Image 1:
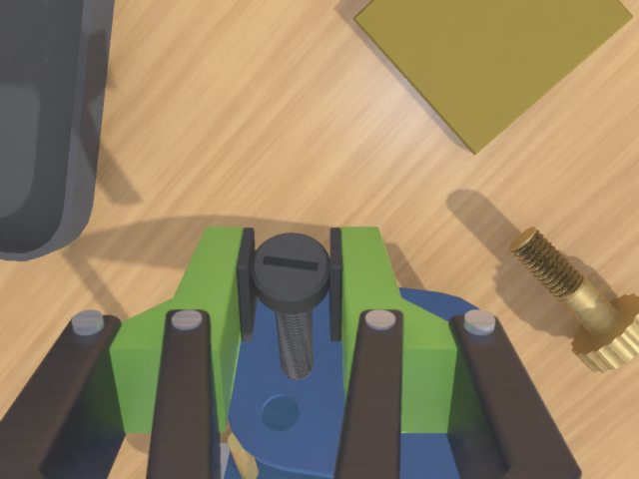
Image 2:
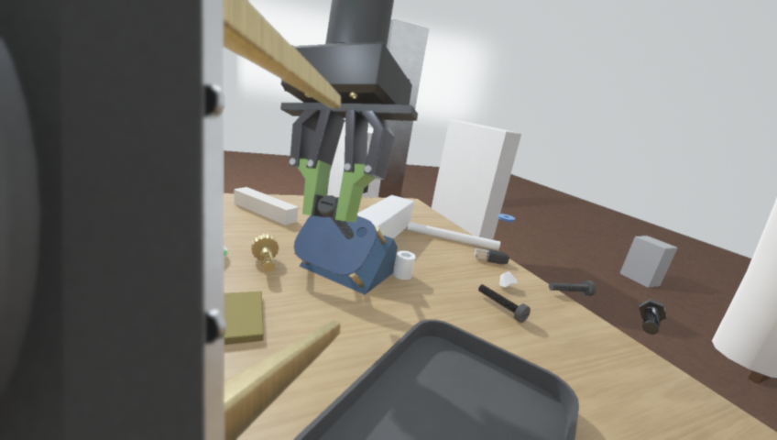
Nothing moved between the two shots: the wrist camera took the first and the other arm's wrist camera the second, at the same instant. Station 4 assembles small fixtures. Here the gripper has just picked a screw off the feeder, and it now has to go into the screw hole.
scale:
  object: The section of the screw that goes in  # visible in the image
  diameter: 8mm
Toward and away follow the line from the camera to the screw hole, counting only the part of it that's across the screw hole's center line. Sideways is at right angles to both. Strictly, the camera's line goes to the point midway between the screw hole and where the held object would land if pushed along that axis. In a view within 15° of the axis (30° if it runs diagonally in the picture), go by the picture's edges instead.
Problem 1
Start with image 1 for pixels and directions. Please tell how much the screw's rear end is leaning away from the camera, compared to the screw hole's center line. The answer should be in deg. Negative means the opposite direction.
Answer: -0.9

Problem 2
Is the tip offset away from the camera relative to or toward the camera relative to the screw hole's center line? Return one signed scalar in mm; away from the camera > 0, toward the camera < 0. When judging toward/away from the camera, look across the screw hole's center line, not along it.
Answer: 7.5

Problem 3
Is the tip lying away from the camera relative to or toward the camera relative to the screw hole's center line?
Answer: away

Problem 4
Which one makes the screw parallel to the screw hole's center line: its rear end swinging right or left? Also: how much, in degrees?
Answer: left, 1.1°

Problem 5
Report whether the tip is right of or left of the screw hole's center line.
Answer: right

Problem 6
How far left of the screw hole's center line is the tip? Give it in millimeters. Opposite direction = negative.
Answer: -5.8
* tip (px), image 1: (297, 365)
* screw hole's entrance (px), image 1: (280, 412)
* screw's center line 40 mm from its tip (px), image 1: (291, 282)
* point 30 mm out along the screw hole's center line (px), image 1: (270, 361)
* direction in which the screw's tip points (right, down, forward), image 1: [0.00, 0.56, 0.83]
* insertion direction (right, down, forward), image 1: [0.02, 0.57, 0.82]
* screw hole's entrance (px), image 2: (361, 232)
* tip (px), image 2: (349, 235)
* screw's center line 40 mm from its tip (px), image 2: (330, 208)
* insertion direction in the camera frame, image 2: [0.23, 0.49, 0.84]
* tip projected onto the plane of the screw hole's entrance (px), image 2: (353, 240)
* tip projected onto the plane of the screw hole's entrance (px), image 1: (298, 380)

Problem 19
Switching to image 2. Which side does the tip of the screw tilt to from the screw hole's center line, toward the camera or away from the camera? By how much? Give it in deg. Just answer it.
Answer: toward, 1.4°
